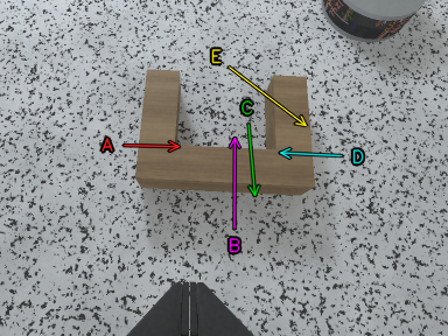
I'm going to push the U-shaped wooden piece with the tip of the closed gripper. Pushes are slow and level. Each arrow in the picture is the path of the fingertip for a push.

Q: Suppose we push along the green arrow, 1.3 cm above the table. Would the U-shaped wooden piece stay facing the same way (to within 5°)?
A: No

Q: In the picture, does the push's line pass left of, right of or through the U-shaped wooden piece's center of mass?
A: Right of it

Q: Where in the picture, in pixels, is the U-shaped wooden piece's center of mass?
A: [223, 143]

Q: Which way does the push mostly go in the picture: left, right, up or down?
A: down

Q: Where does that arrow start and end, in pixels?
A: From [248, 123] to [254, 195]
